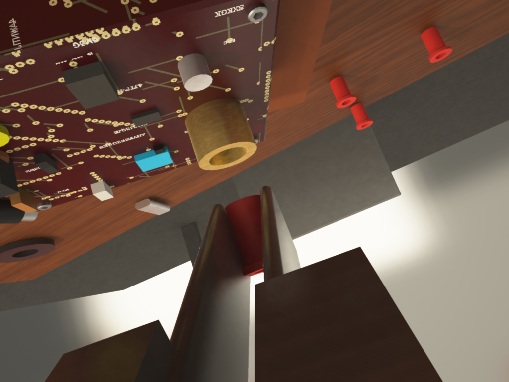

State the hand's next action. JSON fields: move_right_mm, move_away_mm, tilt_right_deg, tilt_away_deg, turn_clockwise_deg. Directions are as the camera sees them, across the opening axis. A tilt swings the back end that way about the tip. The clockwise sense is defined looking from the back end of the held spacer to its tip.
{"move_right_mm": 0.1, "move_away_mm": 0.0, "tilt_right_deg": 0, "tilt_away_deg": 0, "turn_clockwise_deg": 0}
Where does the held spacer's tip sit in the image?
x=243, y=202
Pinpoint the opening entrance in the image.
x=228, y=156
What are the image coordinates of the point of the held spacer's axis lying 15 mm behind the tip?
x=261, y=255
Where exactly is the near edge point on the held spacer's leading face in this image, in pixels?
x=242, y=198
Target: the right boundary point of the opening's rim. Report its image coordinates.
x=246, y=150
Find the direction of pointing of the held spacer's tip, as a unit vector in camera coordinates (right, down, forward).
[-0.32, -0.91, 0.25]
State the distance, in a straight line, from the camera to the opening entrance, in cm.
11.7 cm
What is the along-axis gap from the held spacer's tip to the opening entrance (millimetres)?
14 mm
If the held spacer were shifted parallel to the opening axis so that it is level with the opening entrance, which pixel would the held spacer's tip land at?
x=227, y=156
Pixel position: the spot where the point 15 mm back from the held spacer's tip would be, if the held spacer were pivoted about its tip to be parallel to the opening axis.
x=261, y=255
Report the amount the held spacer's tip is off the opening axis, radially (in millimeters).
0 mm
